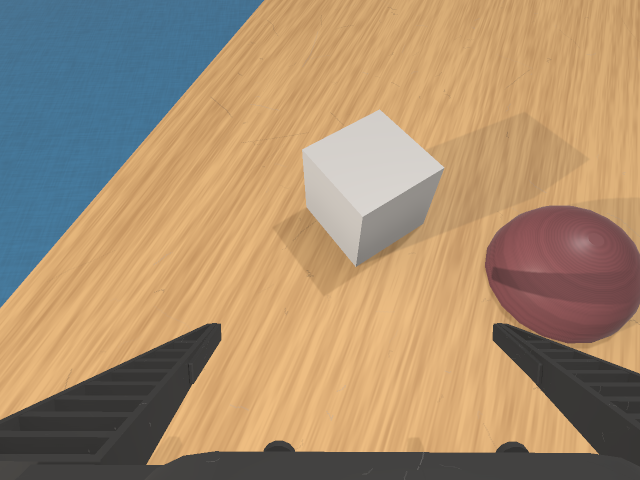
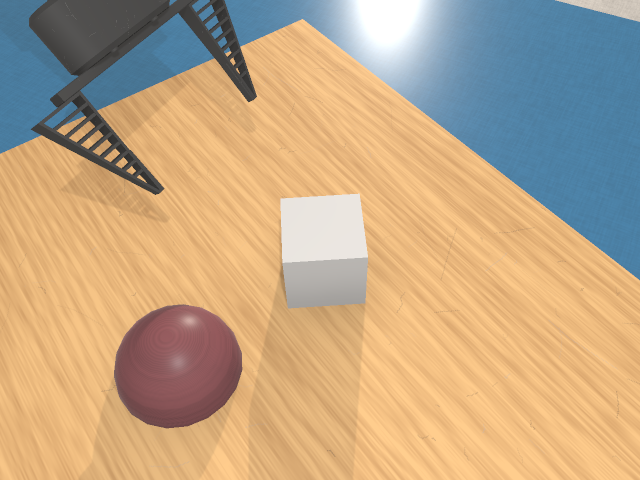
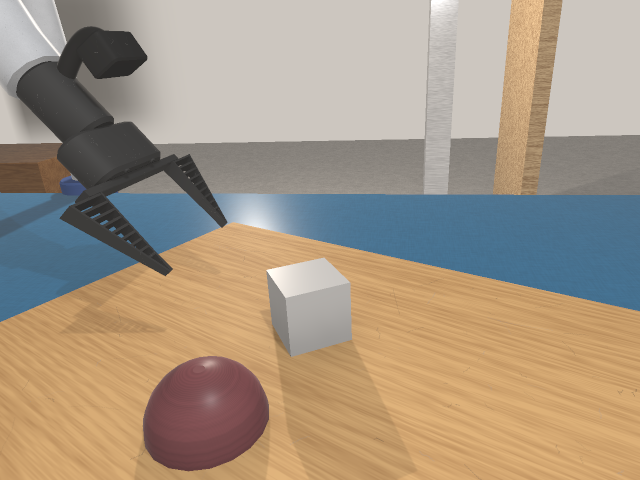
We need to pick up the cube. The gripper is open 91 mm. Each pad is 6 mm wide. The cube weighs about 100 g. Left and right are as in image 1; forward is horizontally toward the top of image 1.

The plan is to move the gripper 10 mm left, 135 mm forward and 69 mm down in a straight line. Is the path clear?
No
